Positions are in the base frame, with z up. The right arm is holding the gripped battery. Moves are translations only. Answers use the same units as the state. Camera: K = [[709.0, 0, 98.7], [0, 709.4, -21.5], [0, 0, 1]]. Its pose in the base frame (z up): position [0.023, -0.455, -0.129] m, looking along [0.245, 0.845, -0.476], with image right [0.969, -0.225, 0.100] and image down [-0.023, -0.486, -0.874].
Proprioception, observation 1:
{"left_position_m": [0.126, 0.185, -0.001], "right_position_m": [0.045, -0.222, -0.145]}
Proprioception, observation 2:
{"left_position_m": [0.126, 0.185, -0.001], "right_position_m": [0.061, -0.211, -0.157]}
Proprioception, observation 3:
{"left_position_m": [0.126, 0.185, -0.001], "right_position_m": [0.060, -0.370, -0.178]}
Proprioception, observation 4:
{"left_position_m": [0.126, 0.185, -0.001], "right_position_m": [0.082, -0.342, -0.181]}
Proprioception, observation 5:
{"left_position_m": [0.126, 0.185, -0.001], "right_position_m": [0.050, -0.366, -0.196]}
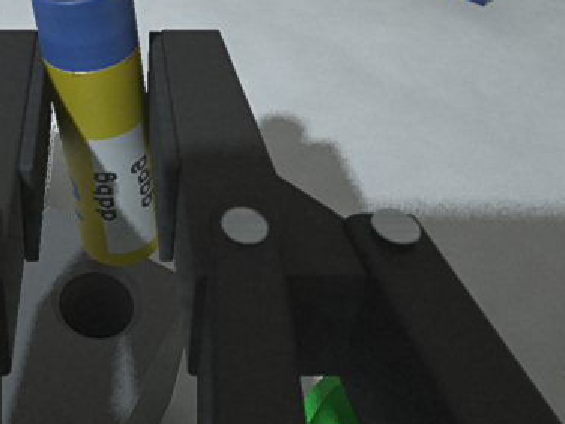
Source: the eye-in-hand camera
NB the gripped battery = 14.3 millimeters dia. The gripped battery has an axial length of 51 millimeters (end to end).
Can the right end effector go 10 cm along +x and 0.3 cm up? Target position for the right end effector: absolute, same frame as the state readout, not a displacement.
[0.150, -0.366, -0.193]
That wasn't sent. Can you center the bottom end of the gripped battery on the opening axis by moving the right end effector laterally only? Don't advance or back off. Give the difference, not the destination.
[-0.001, 0.006, 0.000]
